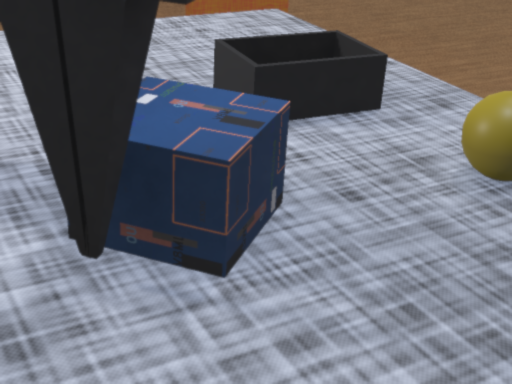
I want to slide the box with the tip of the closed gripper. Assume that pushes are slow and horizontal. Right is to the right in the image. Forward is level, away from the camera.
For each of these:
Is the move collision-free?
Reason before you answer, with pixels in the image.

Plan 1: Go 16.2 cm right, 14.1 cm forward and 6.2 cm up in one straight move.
Path of the gripper's tip: (91, 255) to (433, 37)
Height above the table: 1.1 cm to 7.3 cm
After 2.1 cm, a finger hits the box at (163, 146).
Answer: No
